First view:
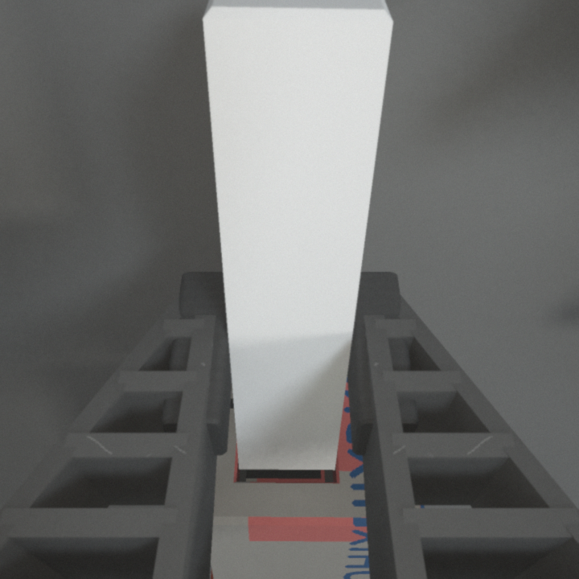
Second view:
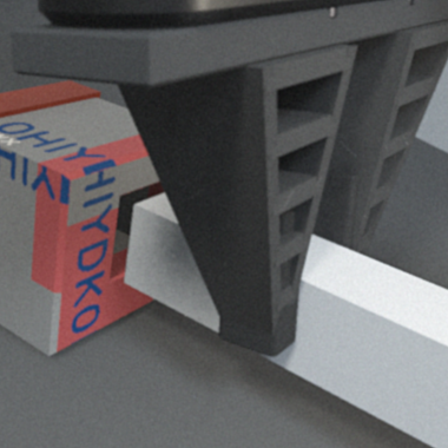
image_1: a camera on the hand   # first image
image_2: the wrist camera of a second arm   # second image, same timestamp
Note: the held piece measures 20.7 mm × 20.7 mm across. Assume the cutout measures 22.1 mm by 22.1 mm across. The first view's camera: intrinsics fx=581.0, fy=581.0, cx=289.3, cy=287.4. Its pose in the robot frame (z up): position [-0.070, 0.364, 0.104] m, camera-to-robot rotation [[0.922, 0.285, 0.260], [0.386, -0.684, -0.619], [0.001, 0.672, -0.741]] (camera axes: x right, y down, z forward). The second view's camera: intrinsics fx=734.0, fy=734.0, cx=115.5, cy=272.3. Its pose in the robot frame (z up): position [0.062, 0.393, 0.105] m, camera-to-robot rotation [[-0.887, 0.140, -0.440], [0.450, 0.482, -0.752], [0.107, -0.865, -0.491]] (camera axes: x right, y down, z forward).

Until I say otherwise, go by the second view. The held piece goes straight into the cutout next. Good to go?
Yes. It's lined up and straight, so push it straight in.
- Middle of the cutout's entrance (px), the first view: (286, 437)
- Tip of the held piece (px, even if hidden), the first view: (287, 431)
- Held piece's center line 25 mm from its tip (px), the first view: (288, 359)
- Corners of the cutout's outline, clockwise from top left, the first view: (242, 398), (331, 399), (337, 481), (236, 480)
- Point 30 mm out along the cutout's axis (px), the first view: (288, 351)
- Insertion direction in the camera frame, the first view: [-0.02, 0.74, 0.67]
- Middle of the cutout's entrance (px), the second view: (145, 227)
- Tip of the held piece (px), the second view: (153, 231)
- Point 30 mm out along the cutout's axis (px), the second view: (248, 276)
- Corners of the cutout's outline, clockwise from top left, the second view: (121, 197), (179, 175), (166, 254), (110, 280)
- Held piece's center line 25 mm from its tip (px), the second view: (239, 271)
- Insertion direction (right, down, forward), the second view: [-0.75, -0.40, 0.53]
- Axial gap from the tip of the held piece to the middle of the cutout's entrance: 2.7 mm
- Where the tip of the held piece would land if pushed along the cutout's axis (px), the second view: (145, 227)
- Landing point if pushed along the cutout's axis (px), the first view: (286, 437)
